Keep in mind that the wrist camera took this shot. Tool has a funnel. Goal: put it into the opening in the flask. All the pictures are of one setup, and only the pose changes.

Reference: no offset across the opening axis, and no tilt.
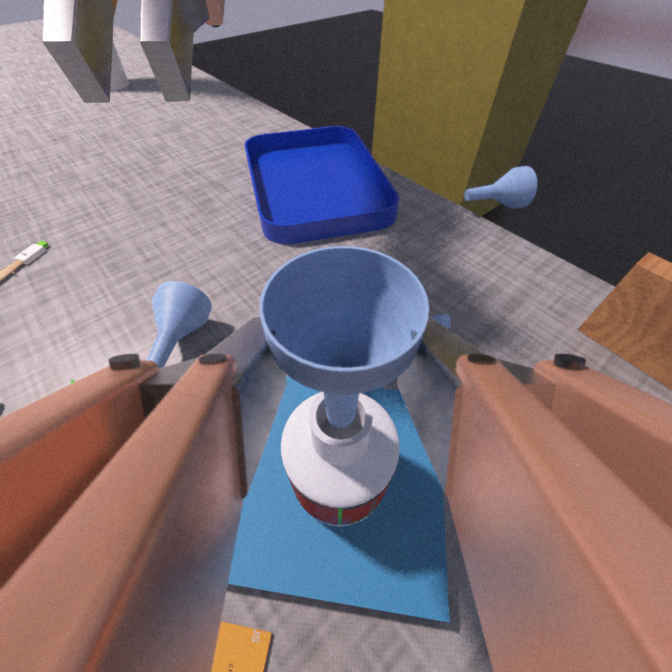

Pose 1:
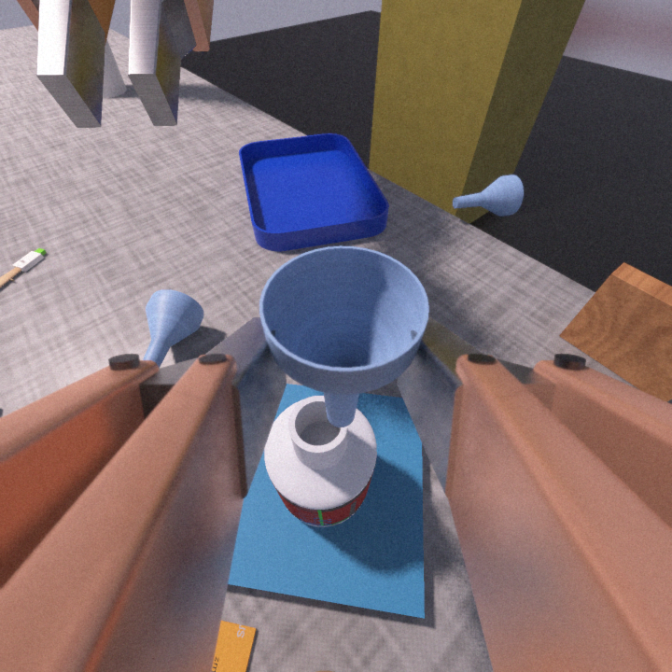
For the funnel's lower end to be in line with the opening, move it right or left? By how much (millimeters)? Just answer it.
Left, 9.0 mm
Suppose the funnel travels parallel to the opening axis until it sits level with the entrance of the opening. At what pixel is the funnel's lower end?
(340, 425)
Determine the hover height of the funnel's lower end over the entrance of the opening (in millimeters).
10.2 mm

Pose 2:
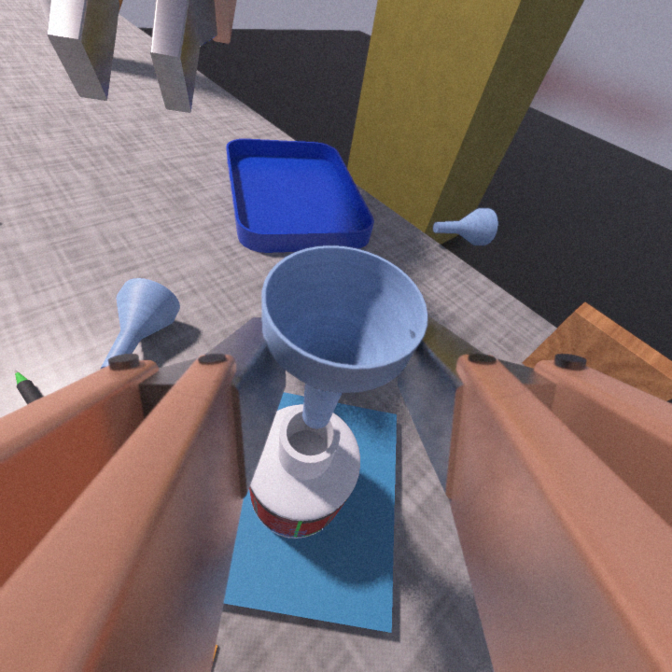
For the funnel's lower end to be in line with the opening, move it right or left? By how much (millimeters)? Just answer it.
Left, 0.8 mm
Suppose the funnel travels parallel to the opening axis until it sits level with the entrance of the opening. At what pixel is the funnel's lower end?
(313, 428)
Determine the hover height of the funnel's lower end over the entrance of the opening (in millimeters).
11.8 mm

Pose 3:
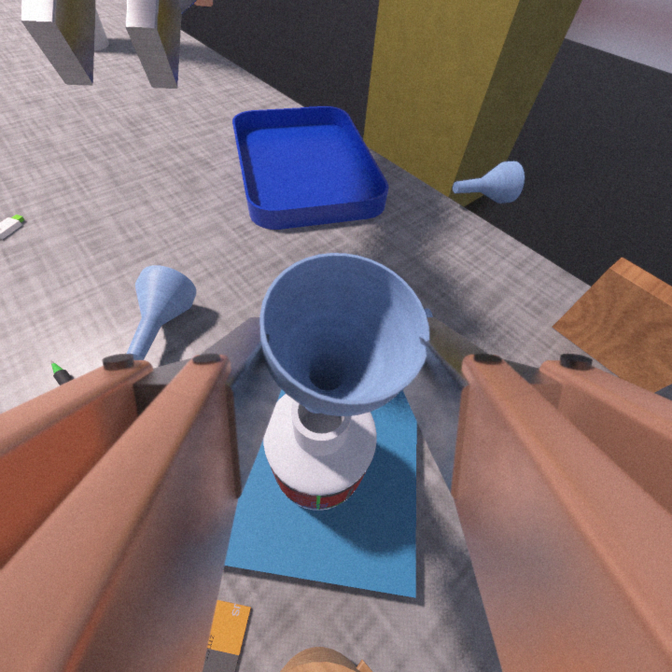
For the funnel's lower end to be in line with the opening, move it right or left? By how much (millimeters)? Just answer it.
Right, 2.3 mm
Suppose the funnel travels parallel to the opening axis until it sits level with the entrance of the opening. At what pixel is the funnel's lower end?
(316, 405)
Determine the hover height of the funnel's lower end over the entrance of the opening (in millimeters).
5.4 mm

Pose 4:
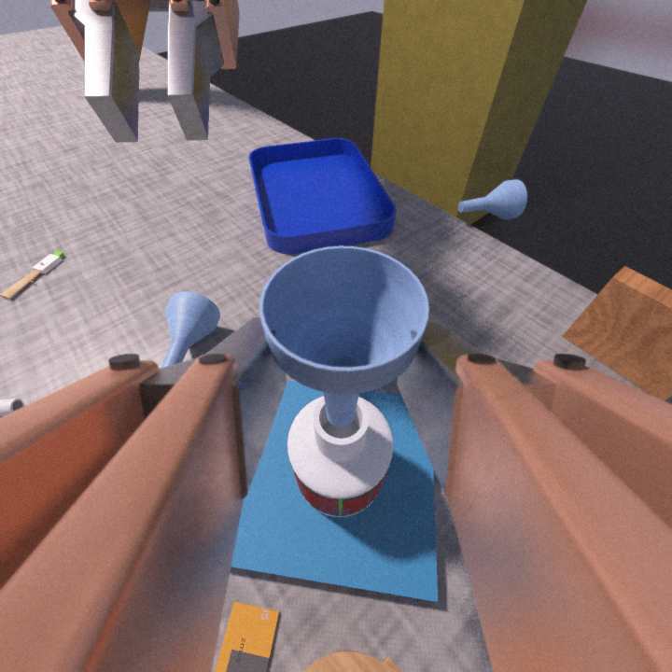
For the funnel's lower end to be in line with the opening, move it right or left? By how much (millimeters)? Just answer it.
Right, 0.2 mm
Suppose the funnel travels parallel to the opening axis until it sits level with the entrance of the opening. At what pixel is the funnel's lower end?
(340, 433)
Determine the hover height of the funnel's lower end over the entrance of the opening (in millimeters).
18.6 mm

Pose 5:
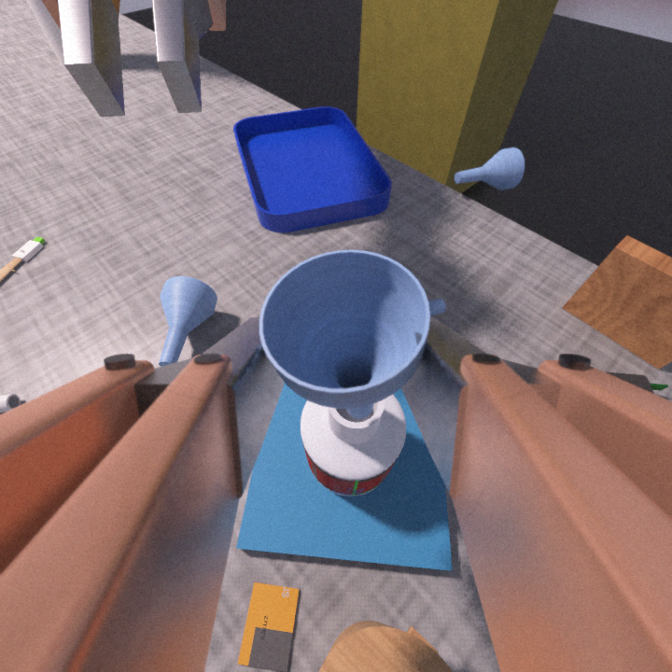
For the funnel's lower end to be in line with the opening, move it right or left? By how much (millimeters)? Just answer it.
Left, 1.6 mm
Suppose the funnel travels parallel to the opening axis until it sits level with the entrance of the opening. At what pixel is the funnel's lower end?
(357, 417)
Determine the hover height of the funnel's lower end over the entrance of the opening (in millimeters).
13.3 mm

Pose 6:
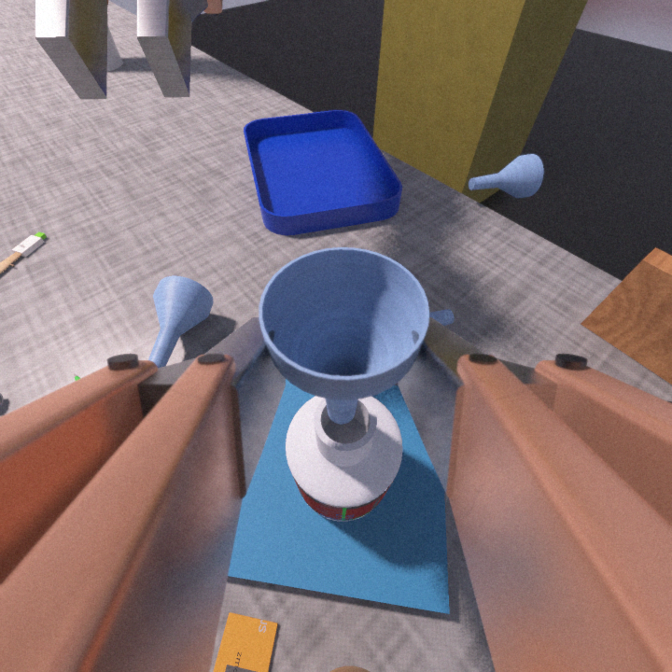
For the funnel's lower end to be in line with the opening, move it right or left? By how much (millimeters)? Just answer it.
Right, 1.7 mm
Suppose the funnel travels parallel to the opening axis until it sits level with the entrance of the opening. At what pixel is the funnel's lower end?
(341, 413)
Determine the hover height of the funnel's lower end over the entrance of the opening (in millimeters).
2.4 mm

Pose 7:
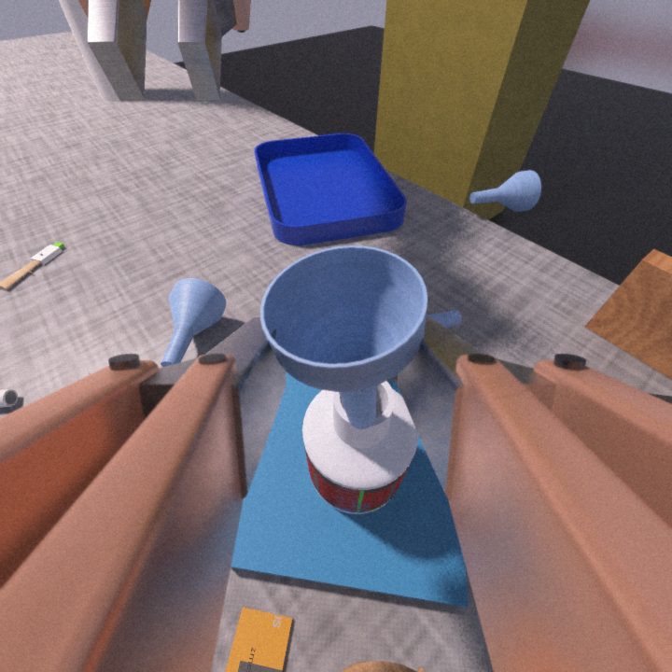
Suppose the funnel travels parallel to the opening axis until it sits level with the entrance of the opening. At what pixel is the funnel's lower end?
(361, 416)
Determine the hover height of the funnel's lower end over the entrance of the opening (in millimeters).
0.9 mm
